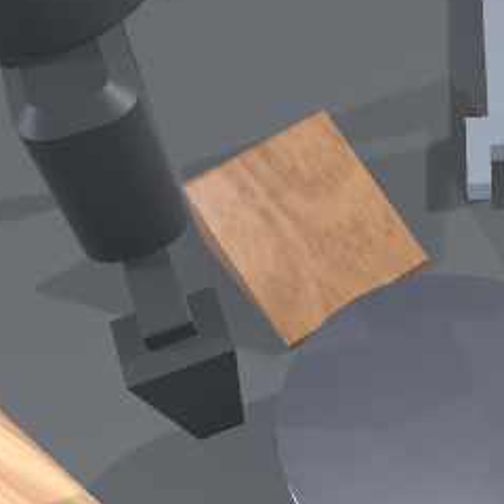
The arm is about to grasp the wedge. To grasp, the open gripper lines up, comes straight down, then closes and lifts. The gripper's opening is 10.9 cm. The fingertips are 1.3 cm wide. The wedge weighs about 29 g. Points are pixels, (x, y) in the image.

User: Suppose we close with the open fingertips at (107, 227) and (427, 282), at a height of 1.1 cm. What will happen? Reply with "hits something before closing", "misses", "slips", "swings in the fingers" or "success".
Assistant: slips
